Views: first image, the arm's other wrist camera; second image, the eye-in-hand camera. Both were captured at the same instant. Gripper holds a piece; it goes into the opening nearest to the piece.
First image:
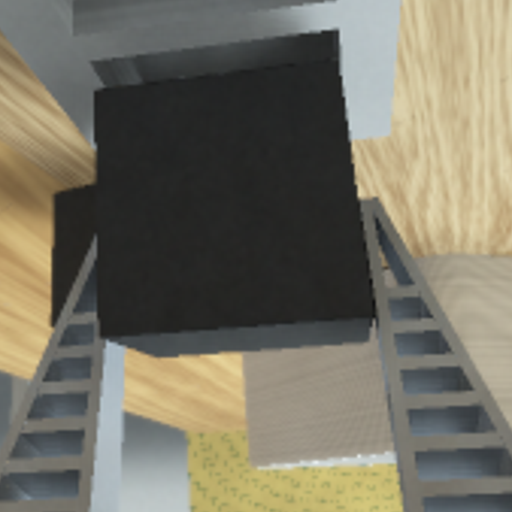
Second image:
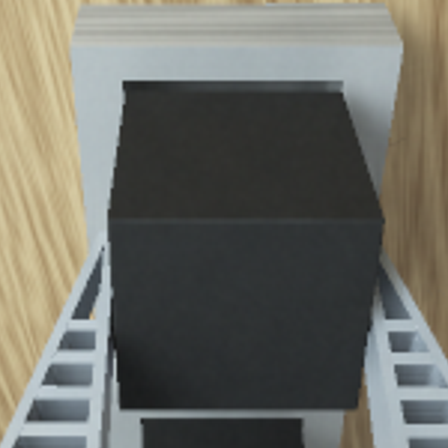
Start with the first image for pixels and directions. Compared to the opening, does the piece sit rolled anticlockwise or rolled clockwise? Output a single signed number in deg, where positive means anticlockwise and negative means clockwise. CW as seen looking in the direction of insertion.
0.0
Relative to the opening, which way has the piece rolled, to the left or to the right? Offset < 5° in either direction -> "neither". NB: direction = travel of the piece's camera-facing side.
neither
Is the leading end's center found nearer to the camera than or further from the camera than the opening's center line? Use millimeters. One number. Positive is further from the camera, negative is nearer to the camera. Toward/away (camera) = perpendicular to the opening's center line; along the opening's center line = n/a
0
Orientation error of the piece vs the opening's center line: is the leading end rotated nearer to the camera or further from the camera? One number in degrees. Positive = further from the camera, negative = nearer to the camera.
-3.5
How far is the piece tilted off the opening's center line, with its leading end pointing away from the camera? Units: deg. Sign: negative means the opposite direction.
-3.5
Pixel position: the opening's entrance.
(228, 97)
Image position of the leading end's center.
(230, 115)
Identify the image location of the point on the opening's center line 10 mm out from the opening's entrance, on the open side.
(233, 159)
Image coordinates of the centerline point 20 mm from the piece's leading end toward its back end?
(241, 247)
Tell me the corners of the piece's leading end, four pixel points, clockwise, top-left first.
(93, 88), (339, 57), (342, 137), (147, 159)
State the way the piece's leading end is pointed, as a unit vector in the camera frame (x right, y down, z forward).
[-0.05, -0.93, 0.37]
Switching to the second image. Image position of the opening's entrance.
(230, 168)
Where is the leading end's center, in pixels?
(230, 179)
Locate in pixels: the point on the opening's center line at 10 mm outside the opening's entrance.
(232, 207)
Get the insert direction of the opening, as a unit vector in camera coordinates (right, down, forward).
[0.01, -0.56, 0.83]
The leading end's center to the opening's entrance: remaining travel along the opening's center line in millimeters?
3 mm
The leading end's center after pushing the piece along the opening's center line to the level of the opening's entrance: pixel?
(230, 168)
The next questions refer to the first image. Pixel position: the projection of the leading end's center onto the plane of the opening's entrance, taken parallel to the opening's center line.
(228, 97)
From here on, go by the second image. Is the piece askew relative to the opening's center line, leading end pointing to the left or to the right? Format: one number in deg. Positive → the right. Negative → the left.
-0.3
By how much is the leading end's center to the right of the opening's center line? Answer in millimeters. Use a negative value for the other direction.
0
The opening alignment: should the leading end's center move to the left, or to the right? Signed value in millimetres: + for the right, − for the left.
0
